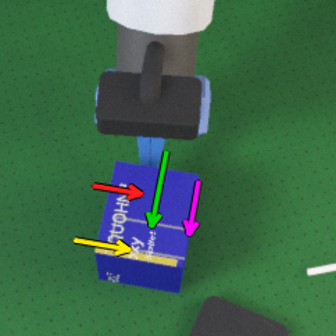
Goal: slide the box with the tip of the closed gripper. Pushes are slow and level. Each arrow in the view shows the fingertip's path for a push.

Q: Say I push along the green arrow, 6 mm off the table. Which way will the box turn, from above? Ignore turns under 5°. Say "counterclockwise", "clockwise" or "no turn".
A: no turn
